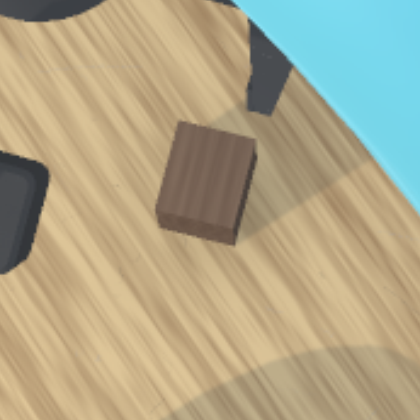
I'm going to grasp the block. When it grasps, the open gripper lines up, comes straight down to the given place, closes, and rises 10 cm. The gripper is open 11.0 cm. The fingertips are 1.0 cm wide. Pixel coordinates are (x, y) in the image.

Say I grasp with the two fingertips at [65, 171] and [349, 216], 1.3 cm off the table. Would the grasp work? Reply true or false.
true
